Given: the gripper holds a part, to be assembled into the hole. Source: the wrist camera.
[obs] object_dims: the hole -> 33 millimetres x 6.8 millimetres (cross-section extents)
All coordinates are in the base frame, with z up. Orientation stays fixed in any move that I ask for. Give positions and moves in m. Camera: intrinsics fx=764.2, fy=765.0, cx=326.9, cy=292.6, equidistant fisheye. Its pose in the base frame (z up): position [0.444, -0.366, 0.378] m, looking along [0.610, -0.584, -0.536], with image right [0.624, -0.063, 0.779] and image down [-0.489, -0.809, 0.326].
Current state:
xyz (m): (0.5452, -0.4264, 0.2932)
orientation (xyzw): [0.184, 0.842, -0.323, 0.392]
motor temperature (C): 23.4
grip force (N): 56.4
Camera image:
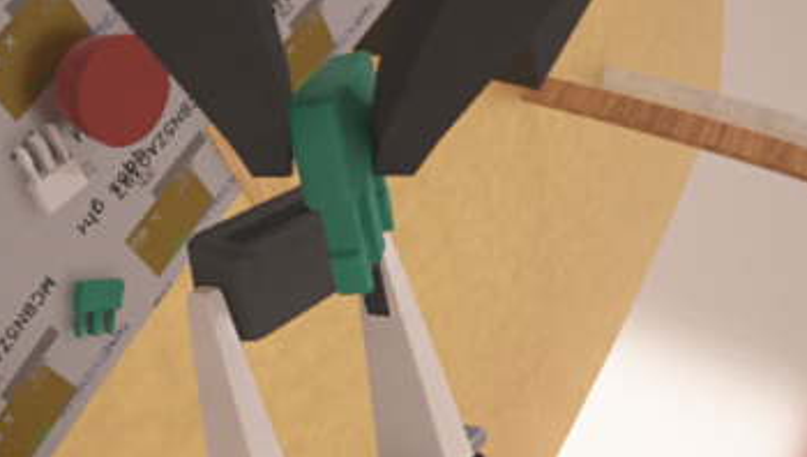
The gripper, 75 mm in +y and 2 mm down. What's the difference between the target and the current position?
(0.0000, 0.0750, -0.0020)

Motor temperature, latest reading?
23.4 C
